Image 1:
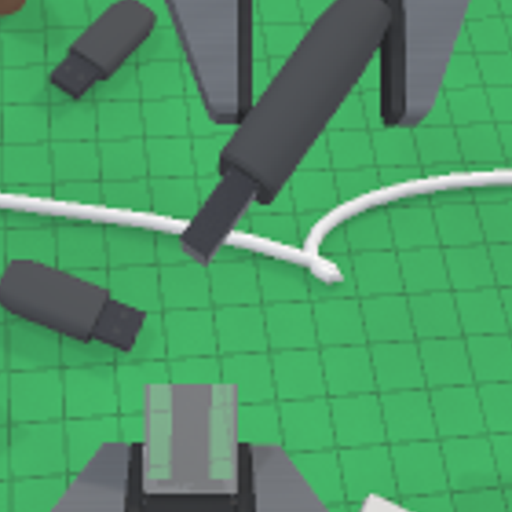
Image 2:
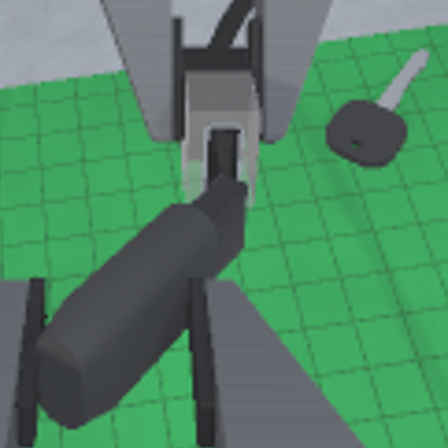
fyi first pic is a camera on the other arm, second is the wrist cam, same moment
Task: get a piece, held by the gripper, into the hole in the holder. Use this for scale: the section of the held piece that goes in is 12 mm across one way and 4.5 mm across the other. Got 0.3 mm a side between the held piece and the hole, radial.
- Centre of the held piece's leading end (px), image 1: (192,253)
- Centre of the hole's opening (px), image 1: (191,384)
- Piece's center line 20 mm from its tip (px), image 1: (277,135)
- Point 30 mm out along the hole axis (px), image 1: (193,164)
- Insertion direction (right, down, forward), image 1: [0.00, 0.98, -0.19]
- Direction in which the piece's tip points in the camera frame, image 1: [-0.58, 0.80, -0.17]
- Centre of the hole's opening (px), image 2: (222,160)
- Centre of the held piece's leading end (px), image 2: (233,211)
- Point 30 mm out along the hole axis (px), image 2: (241,280)
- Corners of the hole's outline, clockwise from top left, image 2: (208,127), (240,127), (235,192), (205,191)
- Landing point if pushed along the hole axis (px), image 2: (223,148)
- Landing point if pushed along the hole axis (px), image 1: (191,384)

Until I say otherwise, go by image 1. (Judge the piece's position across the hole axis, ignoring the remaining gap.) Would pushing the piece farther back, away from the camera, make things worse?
No

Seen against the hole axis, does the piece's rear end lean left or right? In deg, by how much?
35 deg right

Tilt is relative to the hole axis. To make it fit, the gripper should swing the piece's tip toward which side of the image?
Right

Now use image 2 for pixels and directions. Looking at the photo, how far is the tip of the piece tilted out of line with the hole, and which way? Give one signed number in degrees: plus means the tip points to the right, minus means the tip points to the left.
34°

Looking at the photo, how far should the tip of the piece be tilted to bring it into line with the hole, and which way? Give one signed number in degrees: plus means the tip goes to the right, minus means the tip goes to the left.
-34°
